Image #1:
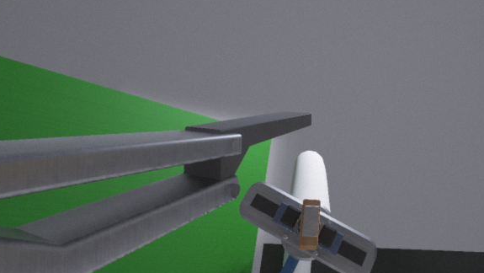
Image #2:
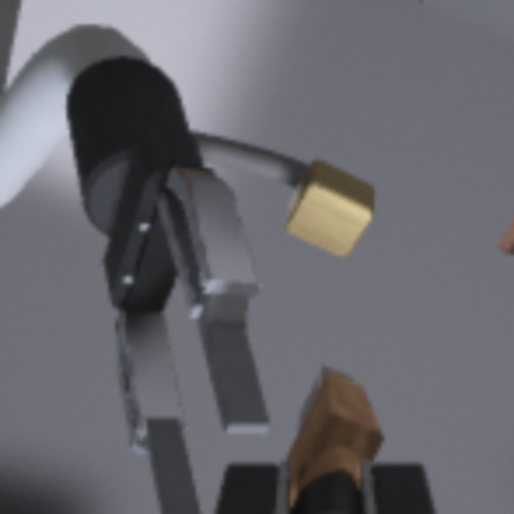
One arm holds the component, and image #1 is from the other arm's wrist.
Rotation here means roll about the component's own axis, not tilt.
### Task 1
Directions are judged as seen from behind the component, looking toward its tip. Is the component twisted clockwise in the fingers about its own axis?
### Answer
yes
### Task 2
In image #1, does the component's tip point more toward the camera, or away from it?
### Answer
toward
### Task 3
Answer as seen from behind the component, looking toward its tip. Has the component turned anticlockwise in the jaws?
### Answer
no
